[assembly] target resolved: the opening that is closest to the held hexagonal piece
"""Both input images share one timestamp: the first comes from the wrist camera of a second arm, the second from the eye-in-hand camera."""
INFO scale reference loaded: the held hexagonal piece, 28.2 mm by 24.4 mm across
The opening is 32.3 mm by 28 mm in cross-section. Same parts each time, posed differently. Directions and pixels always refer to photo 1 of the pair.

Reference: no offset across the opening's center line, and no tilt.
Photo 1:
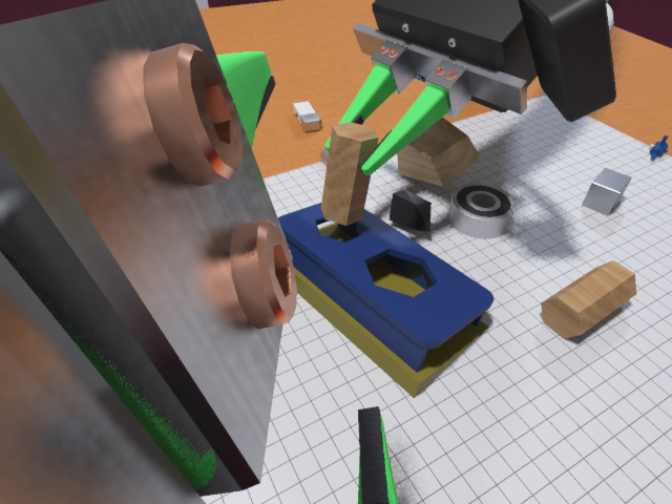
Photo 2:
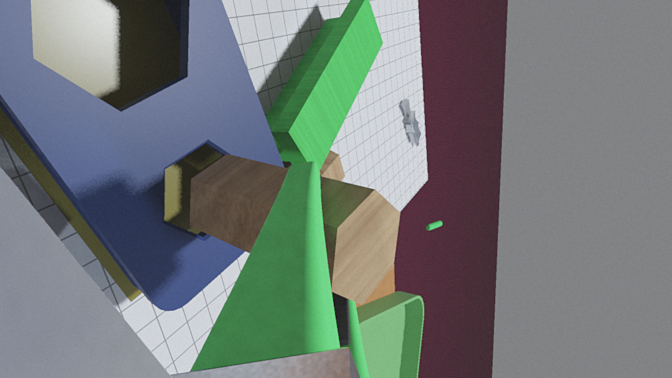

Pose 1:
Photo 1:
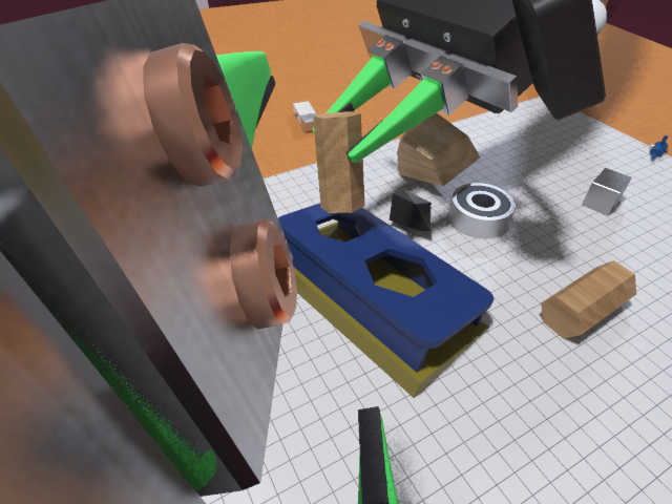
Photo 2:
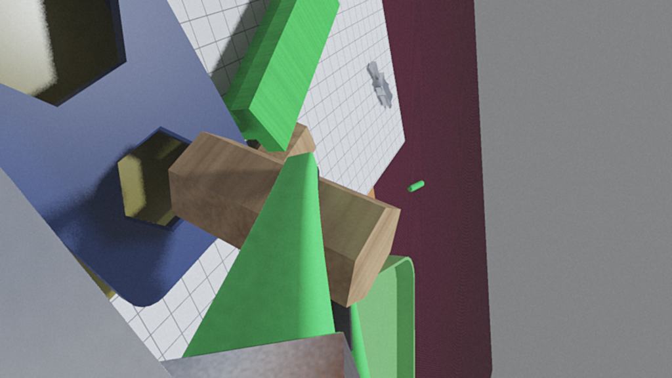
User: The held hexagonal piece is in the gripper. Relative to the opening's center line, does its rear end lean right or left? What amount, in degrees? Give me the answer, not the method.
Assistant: Left, 13 deg

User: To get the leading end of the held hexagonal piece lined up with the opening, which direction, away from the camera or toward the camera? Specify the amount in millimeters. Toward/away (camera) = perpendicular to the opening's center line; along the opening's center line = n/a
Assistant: Away, 4 mm

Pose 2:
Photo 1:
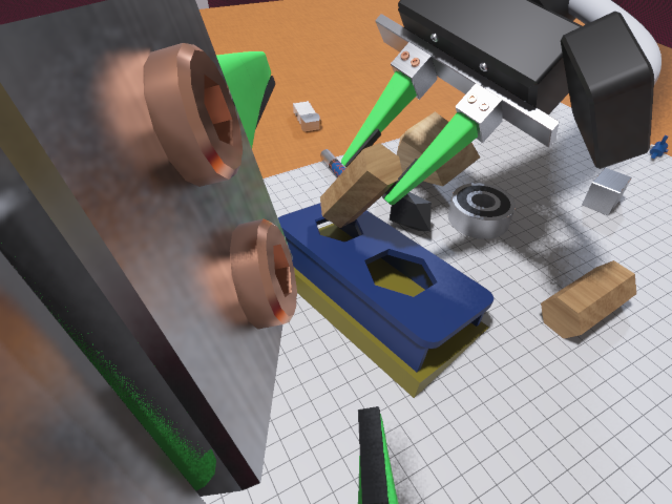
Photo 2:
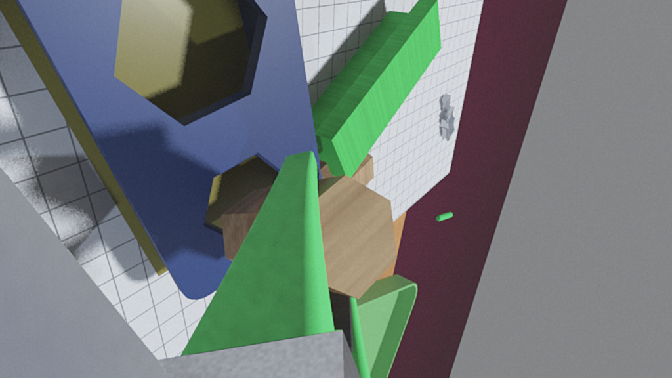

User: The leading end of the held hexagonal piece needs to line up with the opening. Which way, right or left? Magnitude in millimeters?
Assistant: Right, 3 mm

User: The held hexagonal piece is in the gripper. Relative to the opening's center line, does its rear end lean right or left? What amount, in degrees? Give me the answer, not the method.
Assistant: Right, 23 deg

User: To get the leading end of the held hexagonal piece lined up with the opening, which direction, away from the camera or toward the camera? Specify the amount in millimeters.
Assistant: Toward, 7 mm
